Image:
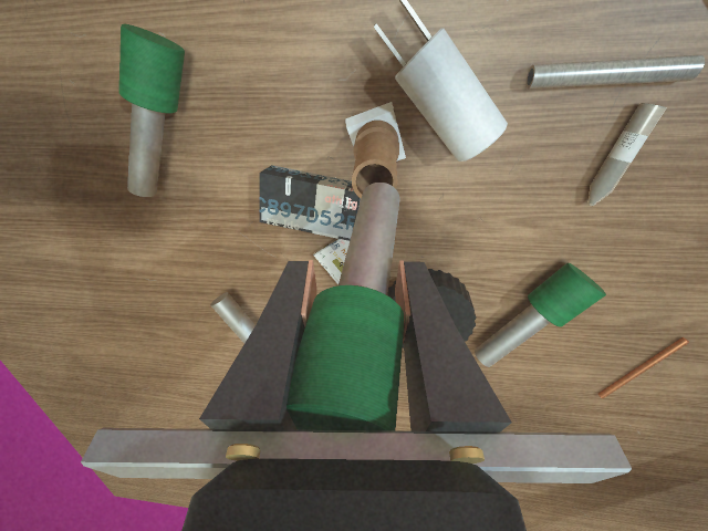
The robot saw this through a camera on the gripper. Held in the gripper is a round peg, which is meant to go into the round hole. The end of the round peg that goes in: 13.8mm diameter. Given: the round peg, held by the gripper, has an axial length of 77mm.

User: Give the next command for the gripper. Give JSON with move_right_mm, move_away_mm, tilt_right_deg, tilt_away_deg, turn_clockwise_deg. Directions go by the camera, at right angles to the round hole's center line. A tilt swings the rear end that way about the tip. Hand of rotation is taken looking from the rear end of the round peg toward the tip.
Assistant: {"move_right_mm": -2.7, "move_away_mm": -1.1, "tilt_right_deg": 6, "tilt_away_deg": -9, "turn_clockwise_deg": 0}

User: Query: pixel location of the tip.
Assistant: (380, 198)

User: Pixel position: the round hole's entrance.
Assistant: (374, 182)

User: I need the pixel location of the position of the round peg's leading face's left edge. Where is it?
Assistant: (362, 196)

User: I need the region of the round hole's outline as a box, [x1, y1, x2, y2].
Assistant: [355, 163, 392, 198]

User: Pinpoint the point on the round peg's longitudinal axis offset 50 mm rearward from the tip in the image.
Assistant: (357, 315)

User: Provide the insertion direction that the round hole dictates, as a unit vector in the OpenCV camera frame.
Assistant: [0.08, -0.63, 0.77]

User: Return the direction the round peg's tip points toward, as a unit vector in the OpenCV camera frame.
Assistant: [0.17, -0.74, 0.65]

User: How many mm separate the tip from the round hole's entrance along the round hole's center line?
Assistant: 11.4 mm

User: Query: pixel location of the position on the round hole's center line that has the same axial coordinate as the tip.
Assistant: (373, 195)

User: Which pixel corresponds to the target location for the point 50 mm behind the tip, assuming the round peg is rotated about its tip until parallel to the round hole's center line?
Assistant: (378, 296)

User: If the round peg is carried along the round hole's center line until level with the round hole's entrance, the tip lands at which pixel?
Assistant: (381, 185)
